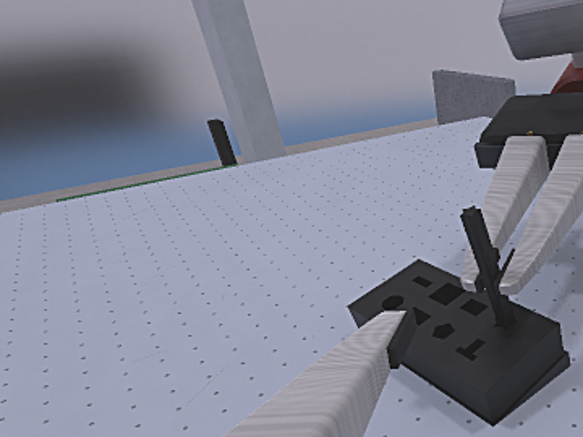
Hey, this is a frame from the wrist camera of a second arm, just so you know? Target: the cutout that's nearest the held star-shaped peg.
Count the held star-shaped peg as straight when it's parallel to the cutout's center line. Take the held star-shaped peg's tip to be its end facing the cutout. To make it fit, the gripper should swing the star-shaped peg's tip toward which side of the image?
Left
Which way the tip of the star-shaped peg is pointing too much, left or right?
It points too much to the right.
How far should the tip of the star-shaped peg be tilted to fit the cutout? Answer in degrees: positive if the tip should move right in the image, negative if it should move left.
-4°
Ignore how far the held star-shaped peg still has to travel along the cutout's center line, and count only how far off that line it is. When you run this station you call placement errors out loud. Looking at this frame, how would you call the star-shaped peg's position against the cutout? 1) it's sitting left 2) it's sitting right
2
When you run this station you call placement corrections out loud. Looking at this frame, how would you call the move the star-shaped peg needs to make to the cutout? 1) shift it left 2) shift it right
1
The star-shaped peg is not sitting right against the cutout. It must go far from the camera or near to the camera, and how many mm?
Far from the camera, by 2 mm.
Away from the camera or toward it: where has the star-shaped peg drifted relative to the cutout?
Toward it
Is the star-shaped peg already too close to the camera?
Yes
